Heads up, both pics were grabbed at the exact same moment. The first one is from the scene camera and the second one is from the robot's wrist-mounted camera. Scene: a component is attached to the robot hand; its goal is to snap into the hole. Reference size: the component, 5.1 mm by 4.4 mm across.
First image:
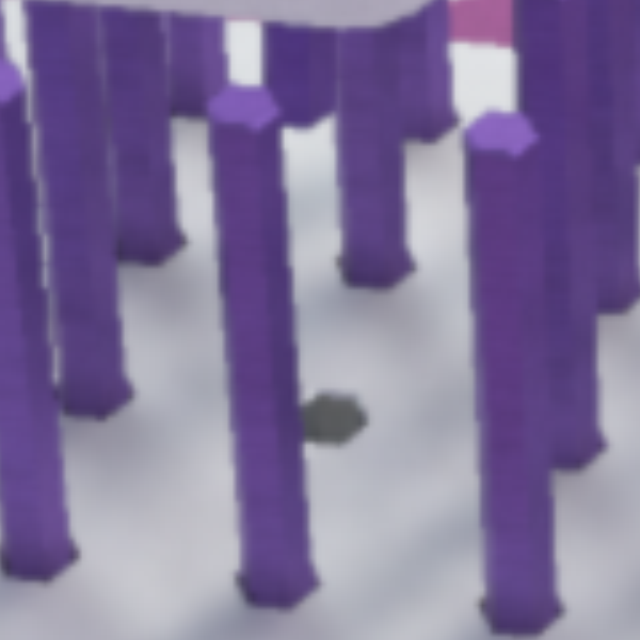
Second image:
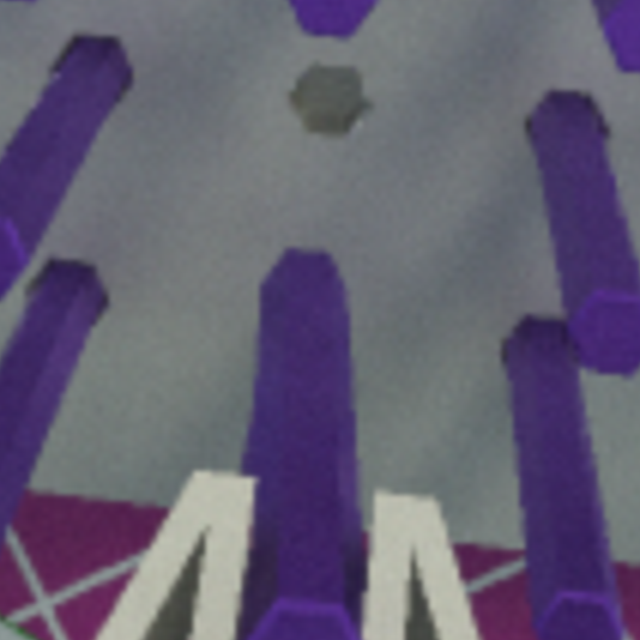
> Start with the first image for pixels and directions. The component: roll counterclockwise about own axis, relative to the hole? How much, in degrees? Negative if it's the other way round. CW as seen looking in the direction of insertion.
0
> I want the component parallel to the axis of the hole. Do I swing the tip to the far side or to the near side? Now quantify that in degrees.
1° to the far side
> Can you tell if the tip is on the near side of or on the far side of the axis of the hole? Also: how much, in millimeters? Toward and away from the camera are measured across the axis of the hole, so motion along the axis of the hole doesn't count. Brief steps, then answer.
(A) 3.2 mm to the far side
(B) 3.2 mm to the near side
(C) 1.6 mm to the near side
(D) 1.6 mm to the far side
The first image: tip at (297, 111), hole at (328, 417)
The second image: tip at (304, 286), hole at (329, 101)
Let g be the gap along the axis, d the offset away from the first image's camera, and s the offset to the right in the first image
s ≈ -0.7 mm
In the first image it looks 20.6 mm out along the axis: 0.73 g + 0.69 d = 20.6
In the second image it looks 10.6 mm out along the axis: 0.24 g - 0.92 d - 0.3 s = 10.6
Solving: g = 31.2 mm, d = -3.2 mm
Answer: B
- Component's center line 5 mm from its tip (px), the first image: (298, 54)
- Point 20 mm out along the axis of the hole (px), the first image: (314, 204)
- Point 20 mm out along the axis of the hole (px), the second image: (316, 178)
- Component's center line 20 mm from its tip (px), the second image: (304, 402)
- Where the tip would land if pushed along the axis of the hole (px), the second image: (326, 146)
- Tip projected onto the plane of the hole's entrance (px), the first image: (320, 448)
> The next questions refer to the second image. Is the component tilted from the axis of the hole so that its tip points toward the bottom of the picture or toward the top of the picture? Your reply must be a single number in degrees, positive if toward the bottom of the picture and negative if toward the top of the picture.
2
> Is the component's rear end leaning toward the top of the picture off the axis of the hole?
Yes
